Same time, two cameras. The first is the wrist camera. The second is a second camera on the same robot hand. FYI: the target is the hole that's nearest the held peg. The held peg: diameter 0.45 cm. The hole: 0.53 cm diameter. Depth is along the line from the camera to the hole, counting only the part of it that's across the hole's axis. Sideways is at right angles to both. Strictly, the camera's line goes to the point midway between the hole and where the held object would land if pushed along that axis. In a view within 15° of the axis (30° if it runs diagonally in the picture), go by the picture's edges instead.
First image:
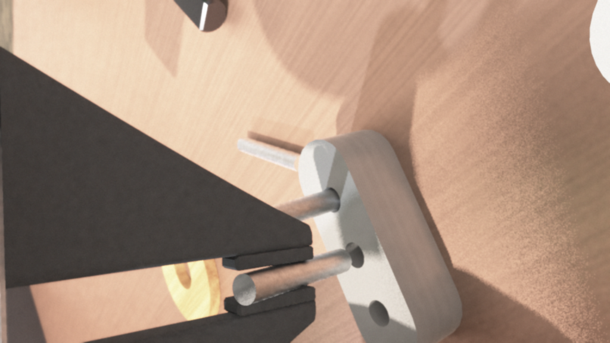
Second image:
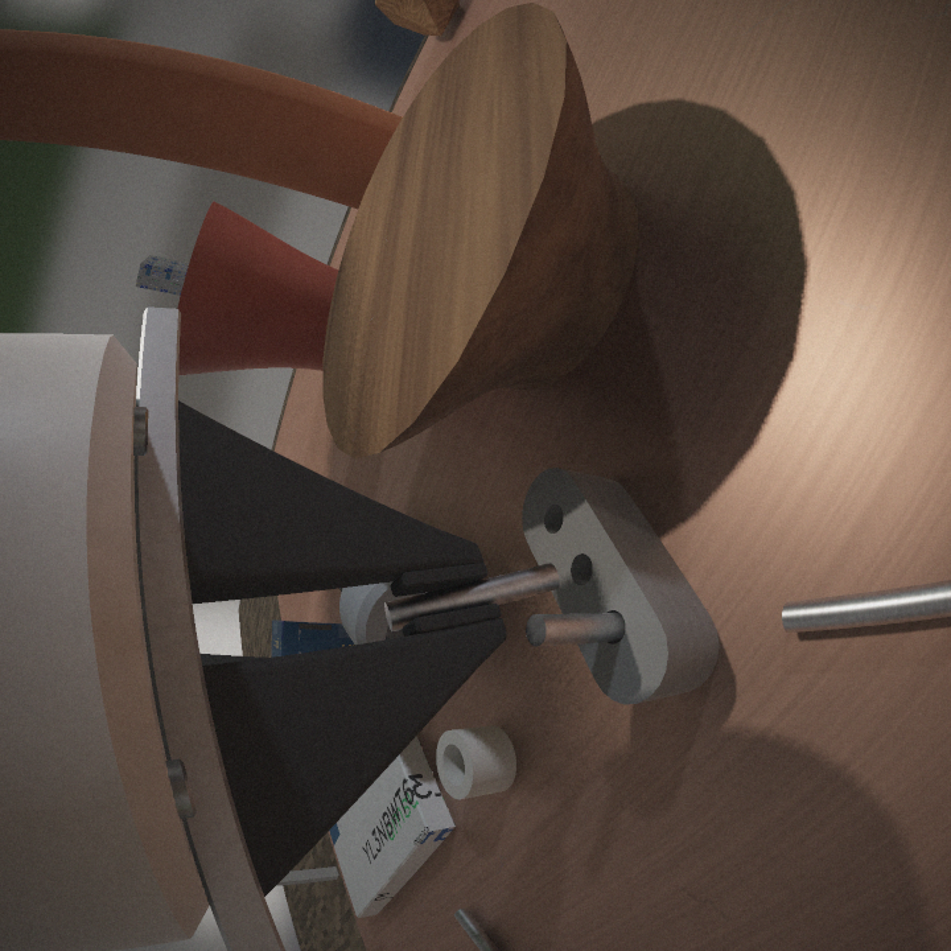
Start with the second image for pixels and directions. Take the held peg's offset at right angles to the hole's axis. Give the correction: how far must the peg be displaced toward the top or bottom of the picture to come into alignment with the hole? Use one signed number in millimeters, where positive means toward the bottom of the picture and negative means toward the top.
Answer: -1.3 mm
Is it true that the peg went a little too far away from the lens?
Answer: Yes
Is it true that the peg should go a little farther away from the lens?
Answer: No
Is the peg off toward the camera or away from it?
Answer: away
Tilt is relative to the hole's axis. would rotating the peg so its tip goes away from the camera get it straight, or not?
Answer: yes
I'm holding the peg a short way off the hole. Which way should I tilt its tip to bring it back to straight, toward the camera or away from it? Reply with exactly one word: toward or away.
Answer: away
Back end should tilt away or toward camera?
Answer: toward
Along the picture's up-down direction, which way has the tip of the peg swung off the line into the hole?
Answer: Upward
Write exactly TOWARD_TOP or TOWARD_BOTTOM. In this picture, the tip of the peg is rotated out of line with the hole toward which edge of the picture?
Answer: TOWARD_TOP
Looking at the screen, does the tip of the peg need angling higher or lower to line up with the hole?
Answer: Lower
